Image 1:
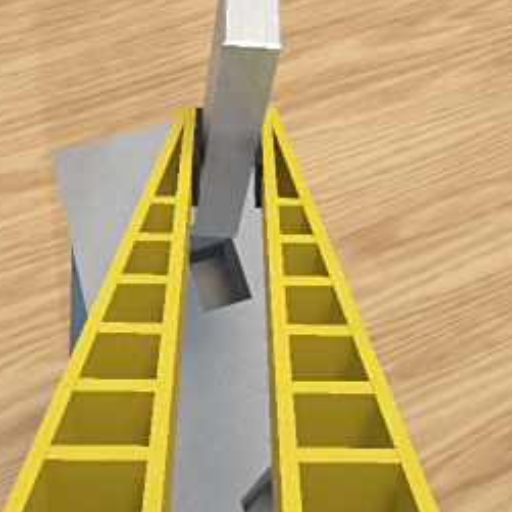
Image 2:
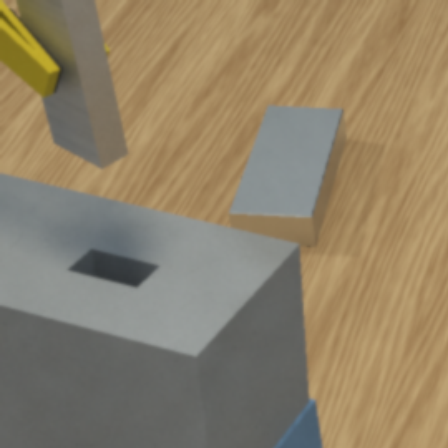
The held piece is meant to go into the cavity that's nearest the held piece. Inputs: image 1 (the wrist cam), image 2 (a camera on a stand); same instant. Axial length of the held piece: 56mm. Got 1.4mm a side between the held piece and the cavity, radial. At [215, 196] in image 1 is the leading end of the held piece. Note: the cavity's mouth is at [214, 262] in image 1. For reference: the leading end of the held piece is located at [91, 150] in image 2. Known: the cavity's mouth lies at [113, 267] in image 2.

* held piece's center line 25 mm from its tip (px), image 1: [229, 120]
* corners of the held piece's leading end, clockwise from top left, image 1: [195, 155], [236, 158], [236, 239], [192, 236]
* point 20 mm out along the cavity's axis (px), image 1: [214, 220]
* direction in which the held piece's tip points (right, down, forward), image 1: [-0.11, 0.62, 0.78]
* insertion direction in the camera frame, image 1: [-0.02, 0.60, 0.80]
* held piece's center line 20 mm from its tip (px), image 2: [71, 69]
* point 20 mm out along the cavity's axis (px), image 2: [101, 194]
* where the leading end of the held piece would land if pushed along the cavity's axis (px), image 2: [111, 267]
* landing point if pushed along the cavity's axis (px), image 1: [215, 265]
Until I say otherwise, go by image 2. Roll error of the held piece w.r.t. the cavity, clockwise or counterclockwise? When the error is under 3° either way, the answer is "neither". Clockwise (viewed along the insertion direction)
clockwise
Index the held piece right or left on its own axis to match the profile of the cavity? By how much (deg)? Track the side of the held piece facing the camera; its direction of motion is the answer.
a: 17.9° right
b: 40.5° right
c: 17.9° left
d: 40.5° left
a
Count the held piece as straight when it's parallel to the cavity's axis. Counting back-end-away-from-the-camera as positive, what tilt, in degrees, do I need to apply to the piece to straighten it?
4.3 degrees
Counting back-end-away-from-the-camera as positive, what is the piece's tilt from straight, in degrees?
-4.3 degrees
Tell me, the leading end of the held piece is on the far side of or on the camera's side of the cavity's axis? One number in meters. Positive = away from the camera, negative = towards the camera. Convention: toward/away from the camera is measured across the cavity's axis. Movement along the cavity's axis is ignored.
+0.0004
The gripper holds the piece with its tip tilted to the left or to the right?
The tip is tilted to the right.
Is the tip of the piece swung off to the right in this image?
Yes.
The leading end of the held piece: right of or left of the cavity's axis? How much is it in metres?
0.0006 m left
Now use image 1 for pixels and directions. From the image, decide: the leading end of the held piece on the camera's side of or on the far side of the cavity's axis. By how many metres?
0.0006 m to the camera's side
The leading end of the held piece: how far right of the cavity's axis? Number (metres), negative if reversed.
+0.0003
